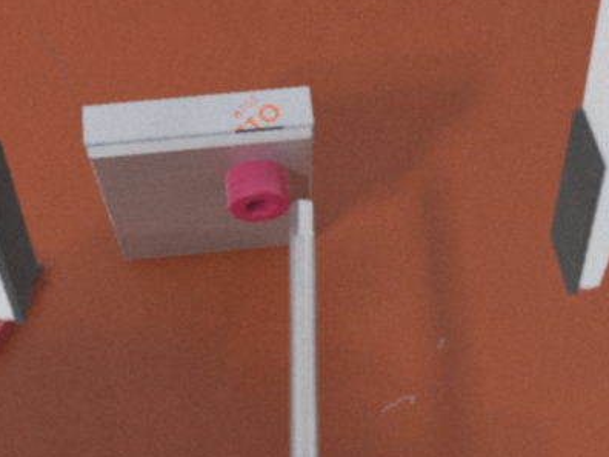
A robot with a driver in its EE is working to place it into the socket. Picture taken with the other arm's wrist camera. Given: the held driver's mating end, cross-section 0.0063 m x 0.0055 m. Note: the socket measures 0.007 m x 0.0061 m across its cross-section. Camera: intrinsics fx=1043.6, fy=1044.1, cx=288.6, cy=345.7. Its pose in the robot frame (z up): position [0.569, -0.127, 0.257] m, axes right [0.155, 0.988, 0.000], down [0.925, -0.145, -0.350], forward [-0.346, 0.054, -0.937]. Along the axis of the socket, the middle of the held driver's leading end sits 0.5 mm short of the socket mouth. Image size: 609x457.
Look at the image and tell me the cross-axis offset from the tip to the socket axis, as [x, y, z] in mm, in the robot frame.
[-0.5, -10.2, -0.3]
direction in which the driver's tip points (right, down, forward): [0.00, -0.91, 0.41]
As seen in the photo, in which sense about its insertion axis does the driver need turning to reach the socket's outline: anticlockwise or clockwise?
anticlockwise
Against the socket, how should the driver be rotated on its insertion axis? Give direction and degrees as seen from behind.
Anticlockwise 13.8°
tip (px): (302, 205)
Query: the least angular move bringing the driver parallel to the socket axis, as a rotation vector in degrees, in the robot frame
[0, 4, 6]
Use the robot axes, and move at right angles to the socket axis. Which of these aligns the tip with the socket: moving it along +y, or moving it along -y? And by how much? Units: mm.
10.2 mm -y
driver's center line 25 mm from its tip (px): (303, 299)
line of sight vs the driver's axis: 58.1°
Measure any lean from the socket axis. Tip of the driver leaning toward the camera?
No
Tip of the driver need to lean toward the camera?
Yes
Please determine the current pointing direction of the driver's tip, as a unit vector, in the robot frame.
[-0.99, 0.15, -0.07]
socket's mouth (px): (259, 208)
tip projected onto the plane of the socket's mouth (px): (302, 203)
